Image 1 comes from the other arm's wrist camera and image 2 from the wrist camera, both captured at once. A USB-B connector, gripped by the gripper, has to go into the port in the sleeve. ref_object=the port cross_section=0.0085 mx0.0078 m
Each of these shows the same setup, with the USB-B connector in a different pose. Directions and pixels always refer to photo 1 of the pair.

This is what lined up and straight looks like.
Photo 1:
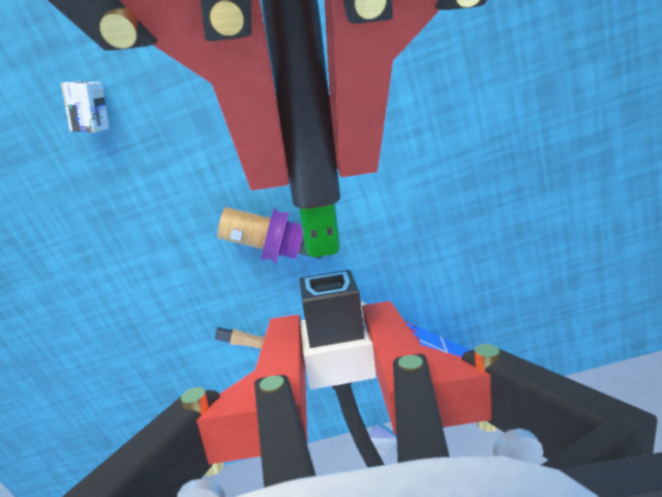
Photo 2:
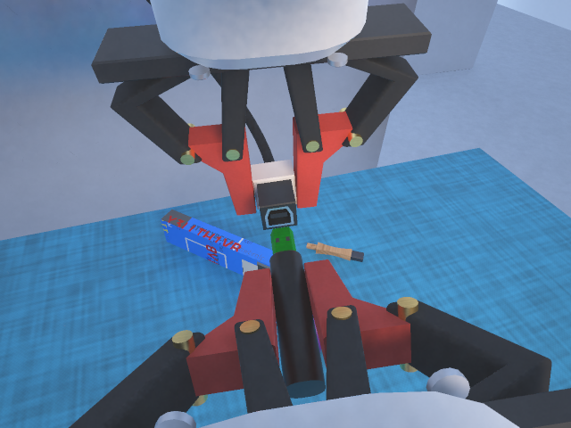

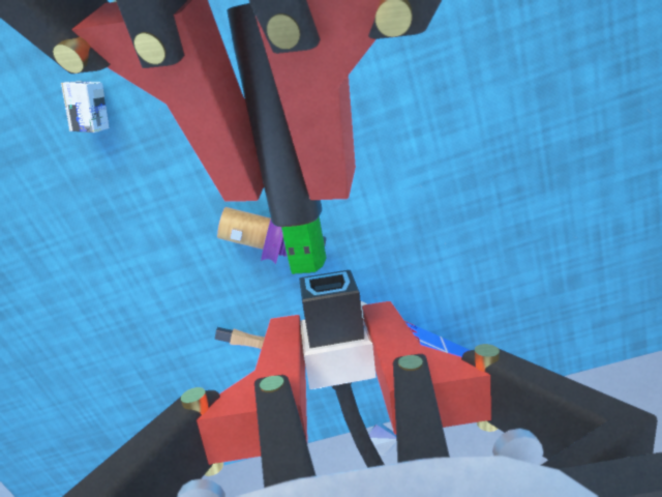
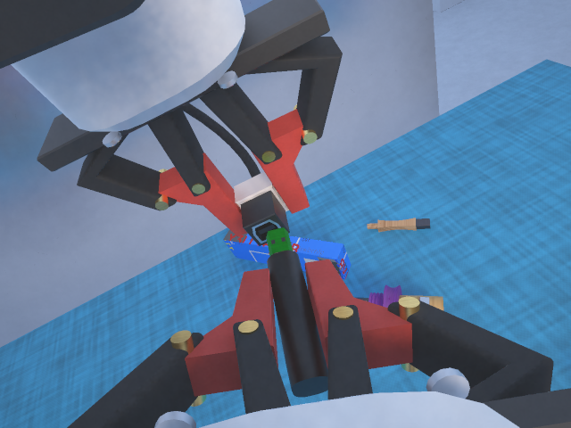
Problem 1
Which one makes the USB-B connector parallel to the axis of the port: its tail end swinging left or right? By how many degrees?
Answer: right, 2°

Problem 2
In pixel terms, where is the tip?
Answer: (307, 266)

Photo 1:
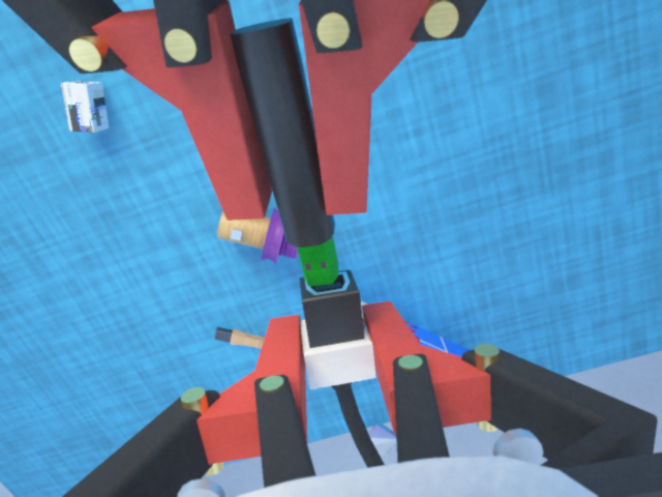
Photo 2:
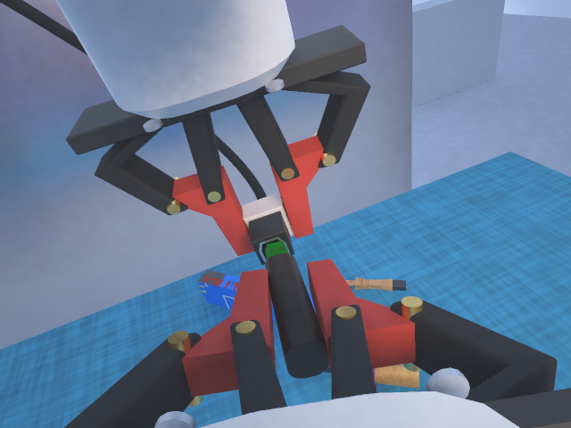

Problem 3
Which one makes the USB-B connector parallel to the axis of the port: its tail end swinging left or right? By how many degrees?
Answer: right, 4°

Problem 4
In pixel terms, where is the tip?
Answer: (321, 276)

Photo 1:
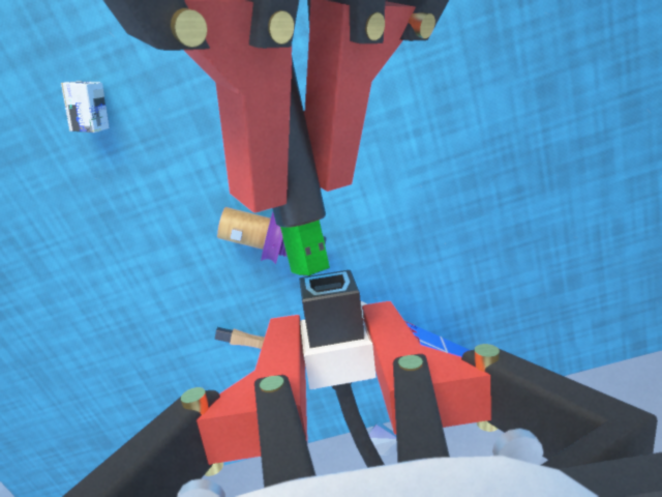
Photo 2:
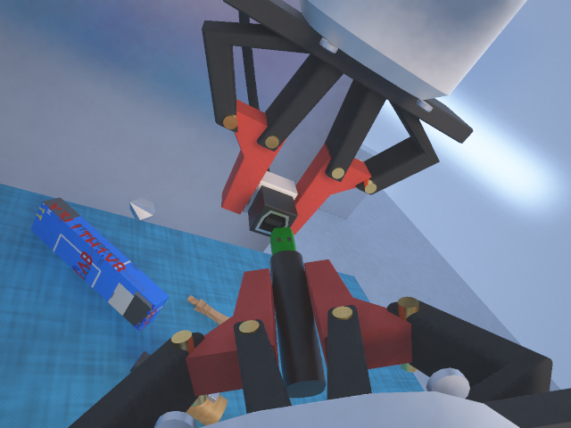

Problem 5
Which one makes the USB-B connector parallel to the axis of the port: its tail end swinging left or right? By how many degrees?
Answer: right, 4°

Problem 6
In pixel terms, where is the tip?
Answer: (312, 270)

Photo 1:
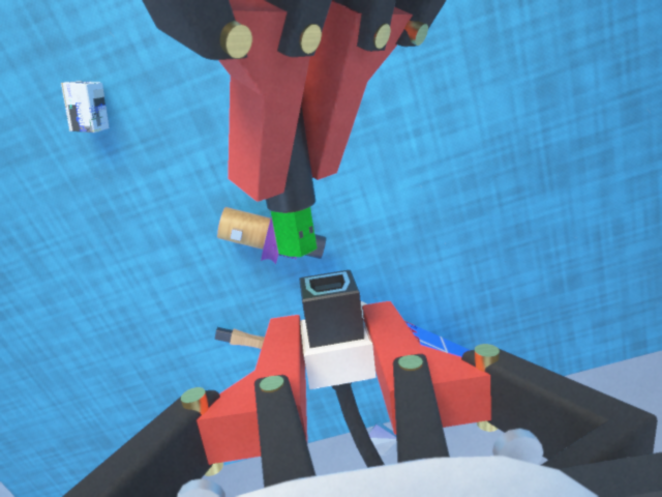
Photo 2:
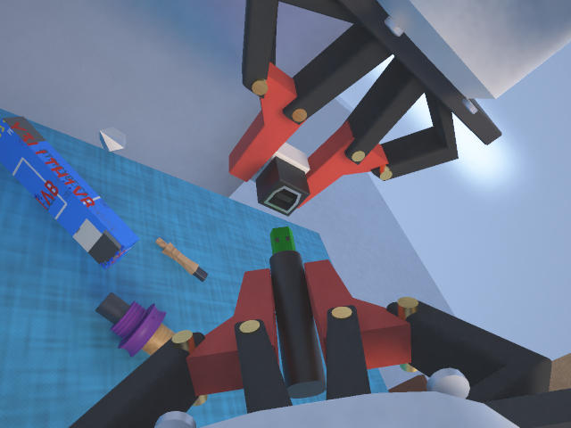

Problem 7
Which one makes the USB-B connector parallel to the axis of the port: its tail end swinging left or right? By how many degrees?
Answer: right, 1°

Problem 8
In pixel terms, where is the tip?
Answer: (299, 251)
